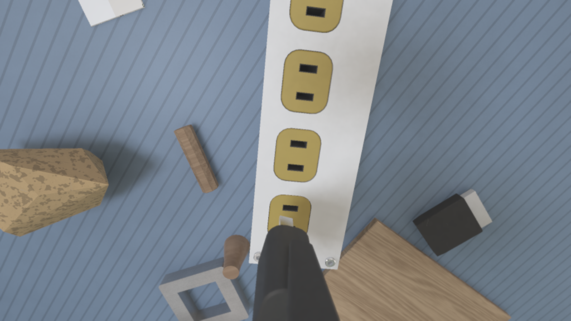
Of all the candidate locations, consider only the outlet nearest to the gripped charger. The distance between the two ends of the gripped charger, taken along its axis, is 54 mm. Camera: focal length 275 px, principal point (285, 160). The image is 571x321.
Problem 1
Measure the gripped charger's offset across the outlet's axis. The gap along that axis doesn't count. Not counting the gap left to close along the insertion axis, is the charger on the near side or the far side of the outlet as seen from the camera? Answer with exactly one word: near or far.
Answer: near
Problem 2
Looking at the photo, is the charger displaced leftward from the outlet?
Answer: Yes
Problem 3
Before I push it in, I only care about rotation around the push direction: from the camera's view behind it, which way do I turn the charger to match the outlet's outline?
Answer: Counterclockwise
